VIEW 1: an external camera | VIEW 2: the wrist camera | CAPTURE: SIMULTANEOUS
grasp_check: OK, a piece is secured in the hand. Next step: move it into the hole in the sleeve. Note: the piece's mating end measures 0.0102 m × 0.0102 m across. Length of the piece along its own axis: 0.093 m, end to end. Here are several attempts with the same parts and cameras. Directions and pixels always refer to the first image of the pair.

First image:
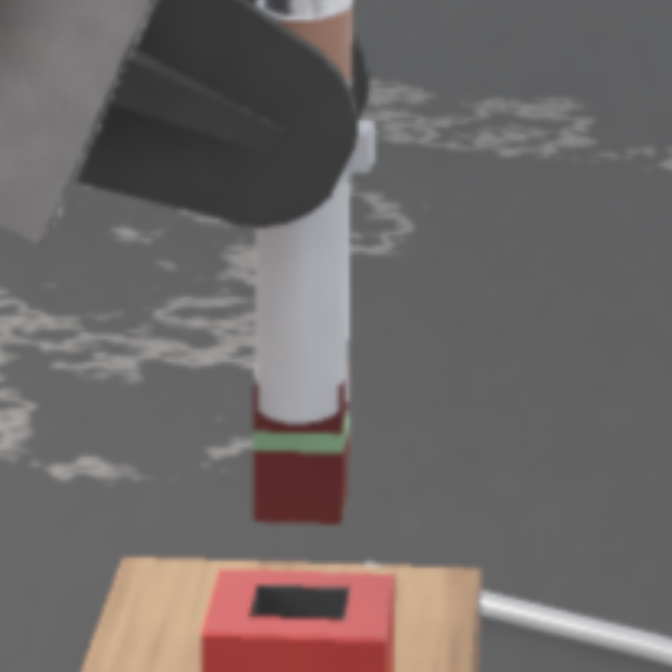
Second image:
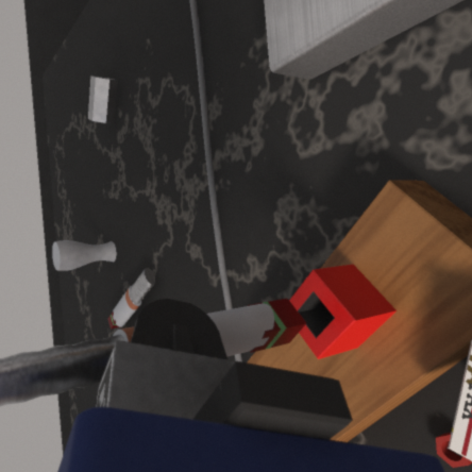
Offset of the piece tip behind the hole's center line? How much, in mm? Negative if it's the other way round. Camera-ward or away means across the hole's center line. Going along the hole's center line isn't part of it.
0.0
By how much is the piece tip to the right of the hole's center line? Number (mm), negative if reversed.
0.0
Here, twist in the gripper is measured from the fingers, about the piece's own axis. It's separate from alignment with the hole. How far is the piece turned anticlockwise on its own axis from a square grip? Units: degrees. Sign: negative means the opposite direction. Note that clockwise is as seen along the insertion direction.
0
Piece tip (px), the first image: (300, 509)
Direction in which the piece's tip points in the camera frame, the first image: [0.01, 0.94, 0.35]

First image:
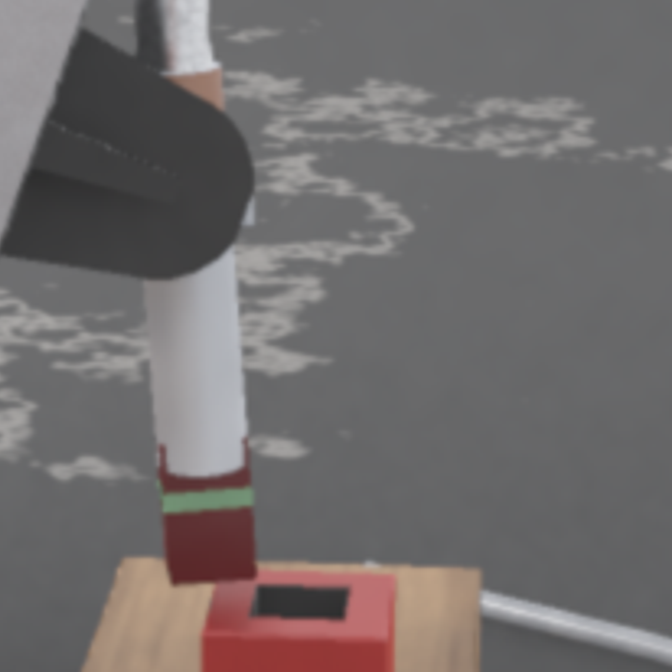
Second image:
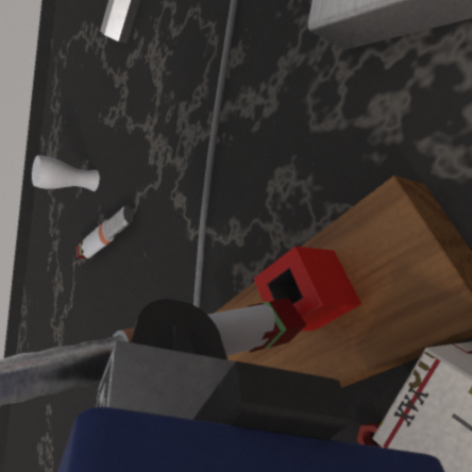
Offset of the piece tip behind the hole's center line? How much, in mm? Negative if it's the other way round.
1.3
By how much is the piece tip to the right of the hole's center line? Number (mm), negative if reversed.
-10.4
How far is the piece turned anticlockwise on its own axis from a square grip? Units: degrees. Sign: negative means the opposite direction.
-4
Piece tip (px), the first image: (211, 574)
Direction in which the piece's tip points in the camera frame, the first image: [0.08, 0.97, 0.22]

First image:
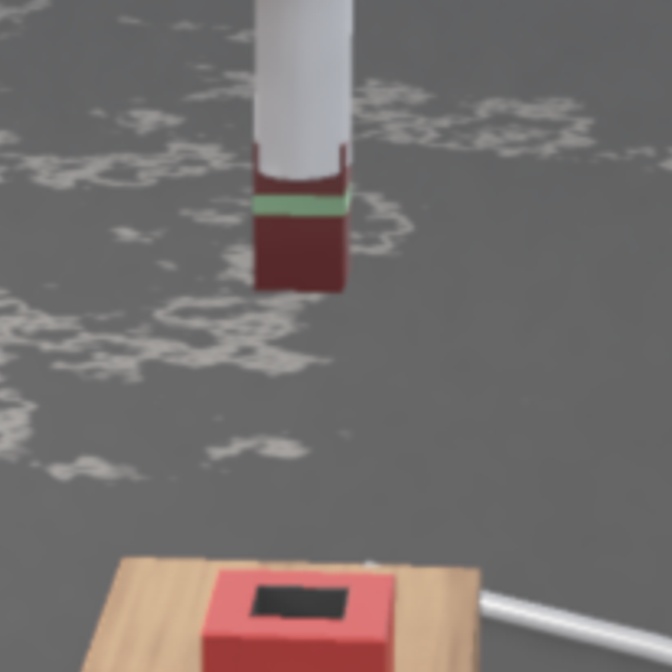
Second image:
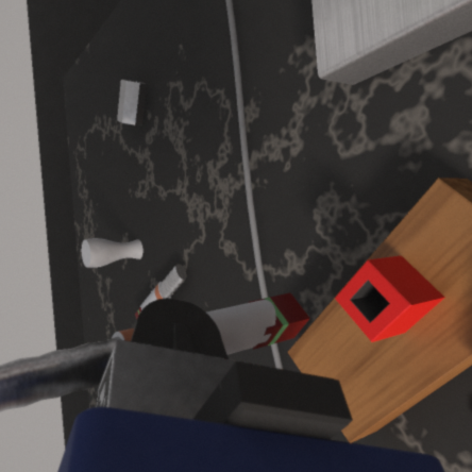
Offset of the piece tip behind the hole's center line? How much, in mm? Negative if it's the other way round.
-1.4
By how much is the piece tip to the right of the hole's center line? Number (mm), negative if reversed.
-0.1
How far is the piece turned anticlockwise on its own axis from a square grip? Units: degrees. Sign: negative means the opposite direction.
0
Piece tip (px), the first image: (301, 283)
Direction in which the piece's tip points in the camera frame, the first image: [0.01, 0.95, 0.30]
